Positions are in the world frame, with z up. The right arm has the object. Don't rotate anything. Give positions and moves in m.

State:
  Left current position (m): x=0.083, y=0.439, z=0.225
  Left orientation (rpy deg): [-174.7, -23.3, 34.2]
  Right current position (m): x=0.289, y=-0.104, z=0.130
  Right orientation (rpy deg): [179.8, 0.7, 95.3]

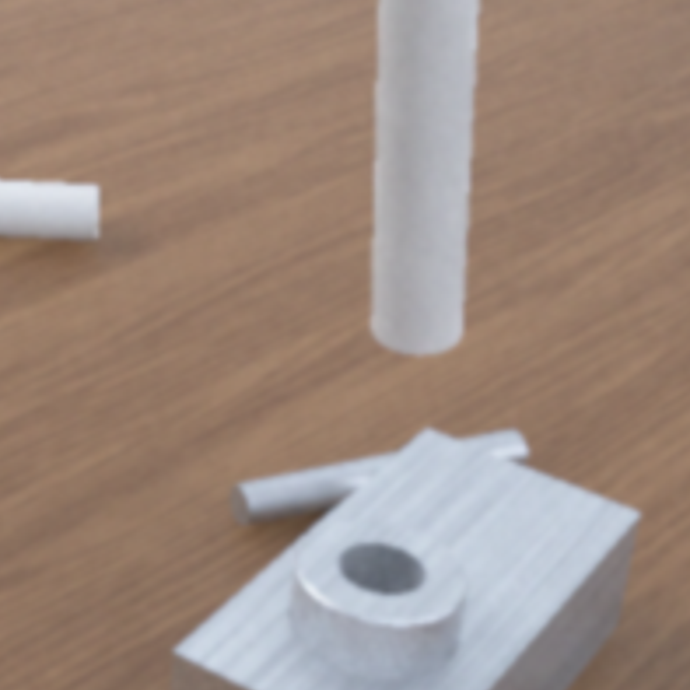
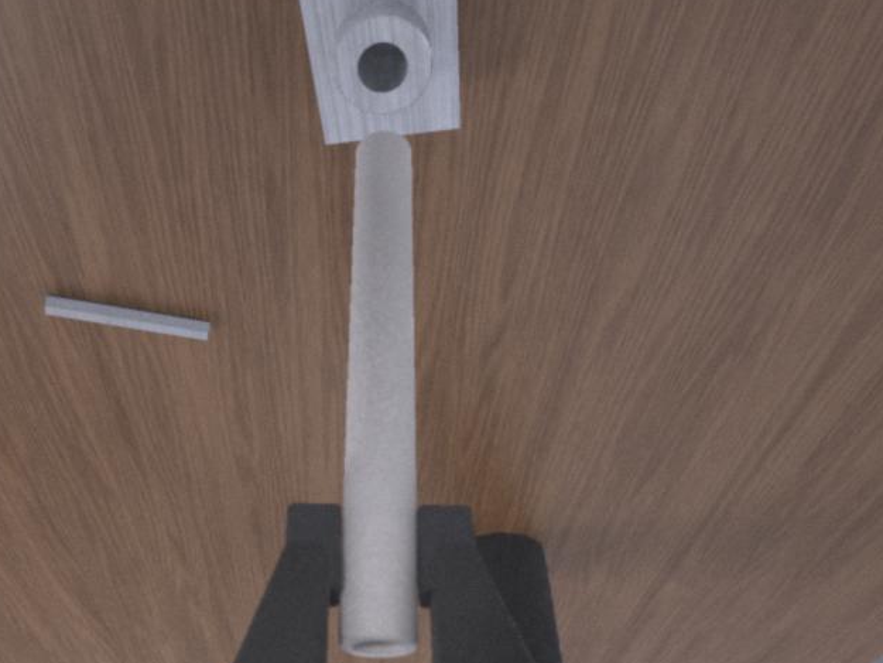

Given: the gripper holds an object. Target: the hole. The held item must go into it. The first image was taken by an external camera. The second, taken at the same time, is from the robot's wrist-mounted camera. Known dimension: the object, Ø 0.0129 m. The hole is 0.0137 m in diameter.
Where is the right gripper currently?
x=0.289, y=-0.104, z=0.130
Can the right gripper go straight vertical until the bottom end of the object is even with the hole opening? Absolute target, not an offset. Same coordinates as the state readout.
x=0.289, y=-0.104, z=0.088
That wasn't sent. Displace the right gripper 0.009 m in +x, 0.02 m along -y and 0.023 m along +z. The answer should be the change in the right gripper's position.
x=0.009, y=-0.020, z=0.023
